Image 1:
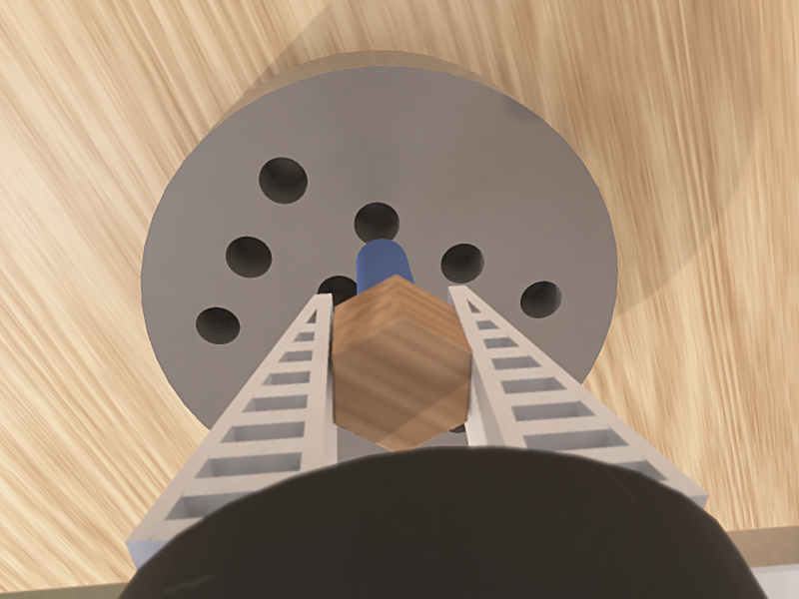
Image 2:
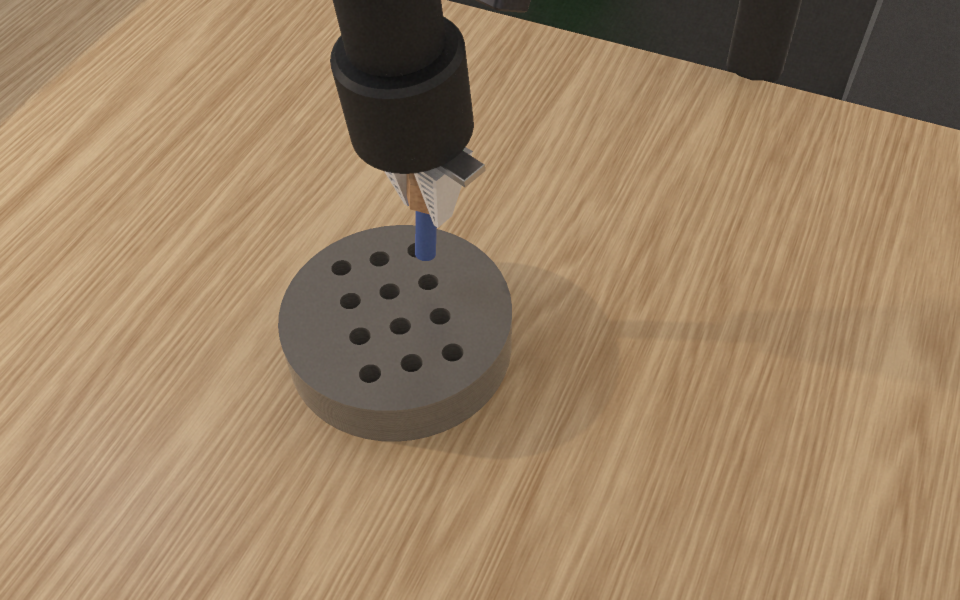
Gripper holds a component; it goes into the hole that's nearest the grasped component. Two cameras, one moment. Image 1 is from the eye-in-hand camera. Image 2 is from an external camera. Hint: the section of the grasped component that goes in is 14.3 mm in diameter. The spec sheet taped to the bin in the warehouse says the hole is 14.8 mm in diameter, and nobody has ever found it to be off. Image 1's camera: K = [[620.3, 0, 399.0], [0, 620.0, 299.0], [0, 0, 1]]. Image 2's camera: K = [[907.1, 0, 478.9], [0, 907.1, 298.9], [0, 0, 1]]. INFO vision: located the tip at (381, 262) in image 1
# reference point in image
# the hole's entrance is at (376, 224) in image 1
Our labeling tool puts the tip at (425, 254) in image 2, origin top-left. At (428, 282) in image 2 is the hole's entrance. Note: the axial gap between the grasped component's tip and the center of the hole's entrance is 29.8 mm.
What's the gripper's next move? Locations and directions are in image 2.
Tilt the component's back end 5° to the left and 4° nearer to the camera, pivoting on its tip. Then guide it straight in.
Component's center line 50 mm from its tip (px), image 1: (394, 340)
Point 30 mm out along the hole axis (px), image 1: (381, 263)
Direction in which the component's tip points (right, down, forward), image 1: [-0.08, -0.37, 0.93]
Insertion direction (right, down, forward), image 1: [-0.08, -0.47, 0.88]
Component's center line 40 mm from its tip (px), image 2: (426, 211)
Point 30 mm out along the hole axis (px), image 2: (425, 254)
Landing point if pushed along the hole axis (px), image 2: (428, 282)
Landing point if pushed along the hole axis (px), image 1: (376, 224)
